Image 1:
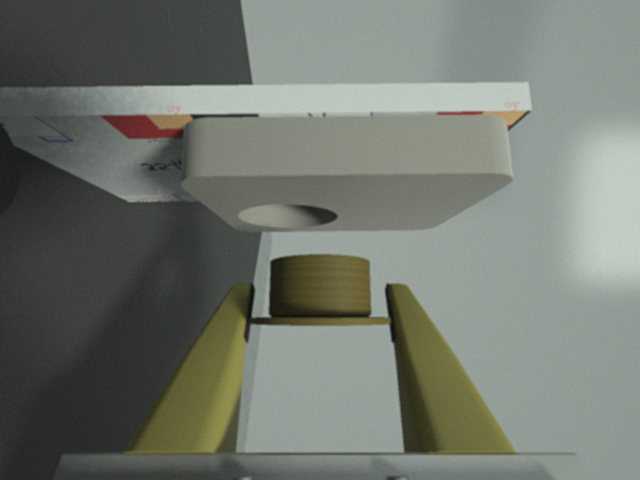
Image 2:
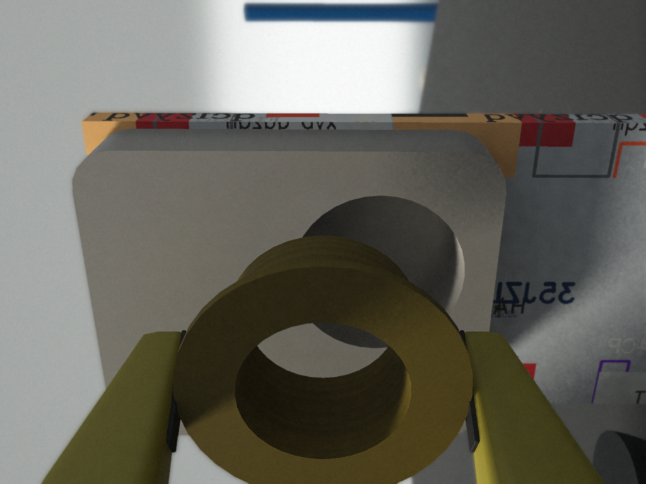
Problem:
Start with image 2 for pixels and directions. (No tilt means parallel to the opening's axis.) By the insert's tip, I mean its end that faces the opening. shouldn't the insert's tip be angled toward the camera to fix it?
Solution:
no

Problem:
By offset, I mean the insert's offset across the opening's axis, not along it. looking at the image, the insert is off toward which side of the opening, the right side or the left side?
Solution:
the left side

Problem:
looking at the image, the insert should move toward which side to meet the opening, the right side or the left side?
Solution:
the right side
